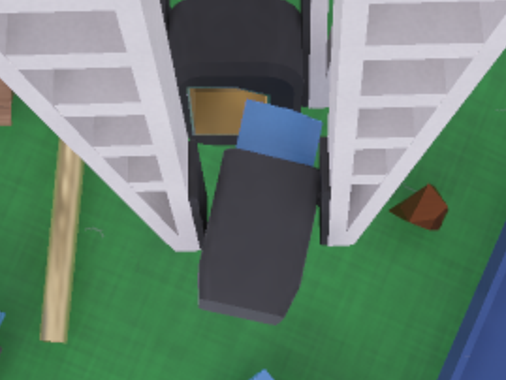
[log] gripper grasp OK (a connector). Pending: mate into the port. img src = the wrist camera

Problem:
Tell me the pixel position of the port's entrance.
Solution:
(229, 112)
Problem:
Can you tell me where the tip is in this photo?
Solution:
(281, 122)
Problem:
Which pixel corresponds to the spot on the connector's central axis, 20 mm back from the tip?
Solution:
(259, 223)
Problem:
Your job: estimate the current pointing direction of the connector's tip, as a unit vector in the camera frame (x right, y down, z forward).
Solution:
[0.20, -0.98, 0.08]
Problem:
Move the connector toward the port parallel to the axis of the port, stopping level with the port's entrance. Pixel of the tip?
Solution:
(280, 87)
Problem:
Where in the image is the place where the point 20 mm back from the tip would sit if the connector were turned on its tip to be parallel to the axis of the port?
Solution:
(283, 220)
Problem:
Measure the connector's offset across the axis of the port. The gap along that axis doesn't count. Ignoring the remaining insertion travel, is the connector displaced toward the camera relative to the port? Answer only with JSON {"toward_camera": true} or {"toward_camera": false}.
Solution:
{"toward_camera": true}
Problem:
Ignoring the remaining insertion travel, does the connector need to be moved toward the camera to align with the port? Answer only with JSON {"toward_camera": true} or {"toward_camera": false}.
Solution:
{"toward_camera": false}
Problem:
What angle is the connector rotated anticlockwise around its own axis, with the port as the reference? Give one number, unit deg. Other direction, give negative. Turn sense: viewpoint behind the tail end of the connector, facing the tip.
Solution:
-5
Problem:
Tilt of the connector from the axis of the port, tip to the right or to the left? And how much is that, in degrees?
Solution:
13° right
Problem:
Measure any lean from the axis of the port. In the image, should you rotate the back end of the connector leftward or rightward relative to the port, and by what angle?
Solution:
Rightward, 13°
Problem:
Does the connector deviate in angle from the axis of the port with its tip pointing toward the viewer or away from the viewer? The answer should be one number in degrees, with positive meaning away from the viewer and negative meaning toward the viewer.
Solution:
-11
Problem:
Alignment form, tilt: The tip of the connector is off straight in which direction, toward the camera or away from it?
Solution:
The tip is off straight by 11° toward the camera.
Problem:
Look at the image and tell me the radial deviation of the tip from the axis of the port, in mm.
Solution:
14
